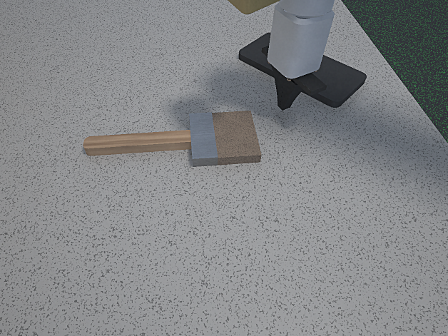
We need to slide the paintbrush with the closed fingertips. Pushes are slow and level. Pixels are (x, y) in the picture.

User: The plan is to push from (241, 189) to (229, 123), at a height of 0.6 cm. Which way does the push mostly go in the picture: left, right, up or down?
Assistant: up

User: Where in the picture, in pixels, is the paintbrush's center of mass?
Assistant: (194, 139)

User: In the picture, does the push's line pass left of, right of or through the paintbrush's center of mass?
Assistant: Right of it

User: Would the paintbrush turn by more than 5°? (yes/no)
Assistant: yes
